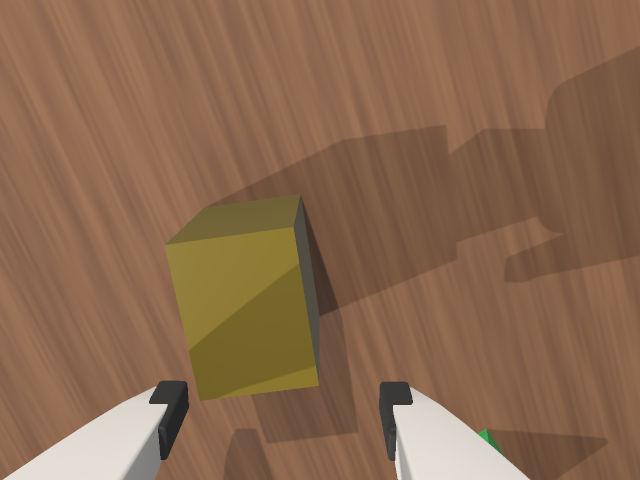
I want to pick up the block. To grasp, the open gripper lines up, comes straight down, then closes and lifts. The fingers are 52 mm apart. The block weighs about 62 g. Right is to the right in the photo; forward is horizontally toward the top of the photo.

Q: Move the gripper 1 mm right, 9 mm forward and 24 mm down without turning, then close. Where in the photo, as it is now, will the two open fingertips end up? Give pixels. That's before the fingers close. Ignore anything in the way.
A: (207, 327) and (374, 328)

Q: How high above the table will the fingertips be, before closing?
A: 23 mm

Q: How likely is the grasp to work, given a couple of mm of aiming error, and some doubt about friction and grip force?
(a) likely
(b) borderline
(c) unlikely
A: b

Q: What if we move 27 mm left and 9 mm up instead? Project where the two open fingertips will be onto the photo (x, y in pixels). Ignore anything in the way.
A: (76, 412) and (278, 413)

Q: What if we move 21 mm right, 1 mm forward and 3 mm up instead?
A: (262, 397) and (457, 398)

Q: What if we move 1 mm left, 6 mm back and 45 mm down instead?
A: (217, 341) and (363, 342)
